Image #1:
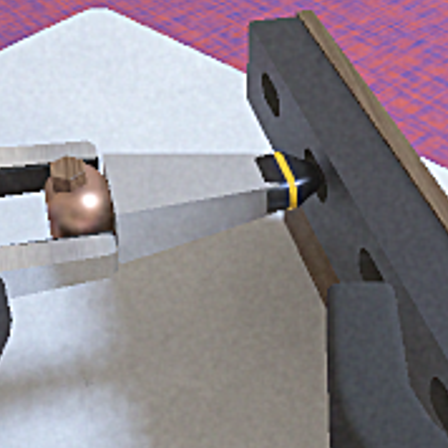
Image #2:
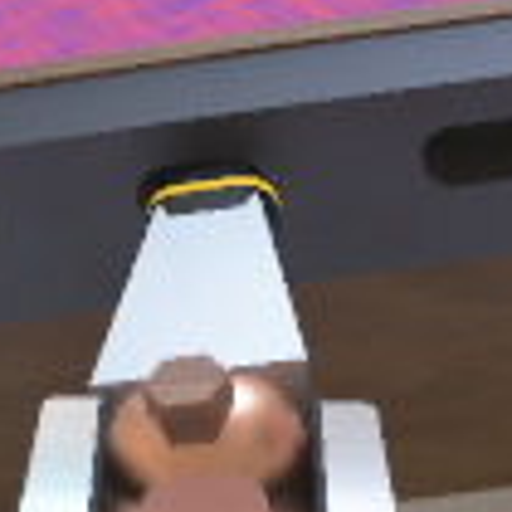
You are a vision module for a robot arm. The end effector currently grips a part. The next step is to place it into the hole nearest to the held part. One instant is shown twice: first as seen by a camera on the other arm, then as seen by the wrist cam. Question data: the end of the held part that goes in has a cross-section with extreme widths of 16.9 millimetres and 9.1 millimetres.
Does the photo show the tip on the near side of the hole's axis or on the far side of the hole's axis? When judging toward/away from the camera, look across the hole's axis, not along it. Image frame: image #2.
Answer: Near side
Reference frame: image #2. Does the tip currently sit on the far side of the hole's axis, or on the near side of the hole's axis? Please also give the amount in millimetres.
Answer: 2.2 mm to the near side
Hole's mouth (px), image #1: (315, 175)
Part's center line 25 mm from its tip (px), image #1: (216, 191)
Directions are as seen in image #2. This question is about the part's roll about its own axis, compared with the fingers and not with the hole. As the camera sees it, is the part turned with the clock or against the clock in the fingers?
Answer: against
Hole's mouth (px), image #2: (200, 191)
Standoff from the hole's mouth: 0.9 mm
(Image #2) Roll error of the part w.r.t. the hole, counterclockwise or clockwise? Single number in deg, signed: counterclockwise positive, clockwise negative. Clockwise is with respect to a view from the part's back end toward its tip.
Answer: 0
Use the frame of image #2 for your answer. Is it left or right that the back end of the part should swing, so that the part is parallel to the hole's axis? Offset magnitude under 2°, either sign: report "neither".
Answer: neither
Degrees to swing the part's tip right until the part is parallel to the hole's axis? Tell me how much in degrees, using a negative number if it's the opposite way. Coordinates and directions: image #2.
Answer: 0
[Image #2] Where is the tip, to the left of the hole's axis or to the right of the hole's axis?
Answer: Right
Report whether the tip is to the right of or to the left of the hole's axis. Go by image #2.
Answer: Right
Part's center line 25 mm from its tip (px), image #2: (211, 290)
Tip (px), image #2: (213, 181)
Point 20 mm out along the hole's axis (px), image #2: (197, 277)
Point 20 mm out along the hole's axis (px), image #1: (238, 188)
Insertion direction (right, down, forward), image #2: [0.00, -0.57, 0.82]
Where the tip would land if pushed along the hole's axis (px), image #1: (318, 174)
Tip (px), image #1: (315, 175)
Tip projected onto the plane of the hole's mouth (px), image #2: (213, 178)
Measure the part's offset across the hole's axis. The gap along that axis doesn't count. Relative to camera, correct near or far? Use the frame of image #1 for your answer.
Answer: Far
